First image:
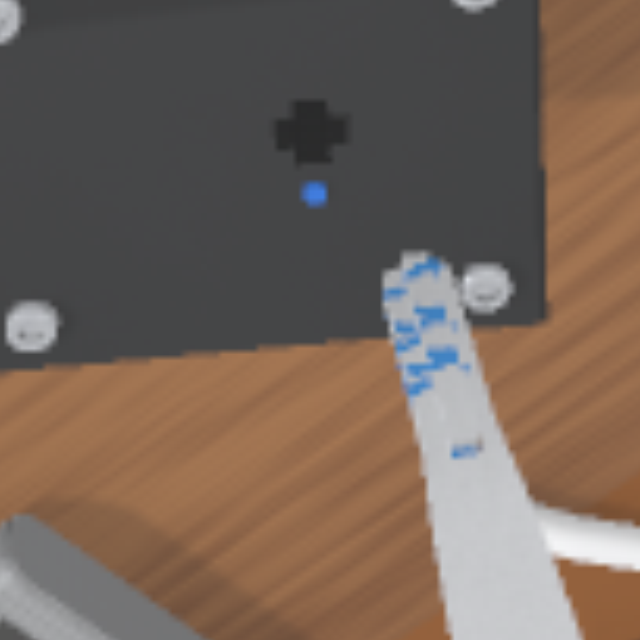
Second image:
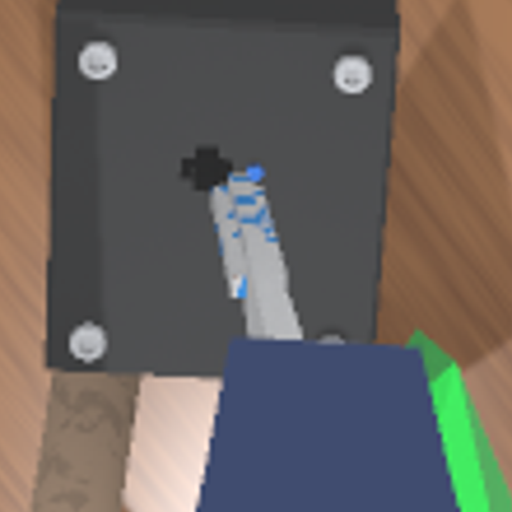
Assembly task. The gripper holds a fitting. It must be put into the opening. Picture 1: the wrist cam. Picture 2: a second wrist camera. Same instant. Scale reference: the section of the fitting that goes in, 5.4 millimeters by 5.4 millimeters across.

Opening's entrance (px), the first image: (311, 132)
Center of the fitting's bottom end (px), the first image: (413, 273)
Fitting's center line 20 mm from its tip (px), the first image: (470, 477)
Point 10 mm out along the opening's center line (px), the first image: (311, 203)
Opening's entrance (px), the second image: (206, 169)
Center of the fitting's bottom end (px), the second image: (235, 192)
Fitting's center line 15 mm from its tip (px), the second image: (253, 264)
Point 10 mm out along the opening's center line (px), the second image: (201, 222)
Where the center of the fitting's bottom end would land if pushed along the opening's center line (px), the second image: (239, 113)
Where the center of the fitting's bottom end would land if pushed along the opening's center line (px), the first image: (405, 161)
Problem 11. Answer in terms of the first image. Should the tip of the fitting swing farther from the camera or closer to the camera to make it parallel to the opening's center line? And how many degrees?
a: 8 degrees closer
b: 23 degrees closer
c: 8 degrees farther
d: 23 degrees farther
c
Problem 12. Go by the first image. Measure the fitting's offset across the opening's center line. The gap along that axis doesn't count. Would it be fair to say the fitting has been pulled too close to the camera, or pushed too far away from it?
pushed
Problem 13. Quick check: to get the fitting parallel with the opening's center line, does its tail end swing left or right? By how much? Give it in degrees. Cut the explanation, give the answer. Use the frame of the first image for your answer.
9 degrees left
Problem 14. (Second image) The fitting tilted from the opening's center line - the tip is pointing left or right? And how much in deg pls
8 degrees left
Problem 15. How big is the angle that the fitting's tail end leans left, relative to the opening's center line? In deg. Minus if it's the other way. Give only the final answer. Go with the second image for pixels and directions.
-8
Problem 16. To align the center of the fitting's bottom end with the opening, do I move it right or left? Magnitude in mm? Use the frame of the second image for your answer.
3.6 mm left
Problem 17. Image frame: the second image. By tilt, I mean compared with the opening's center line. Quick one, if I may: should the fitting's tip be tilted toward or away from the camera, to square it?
Toward
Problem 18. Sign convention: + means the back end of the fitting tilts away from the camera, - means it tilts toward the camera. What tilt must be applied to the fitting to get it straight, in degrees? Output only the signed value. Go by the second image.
+9
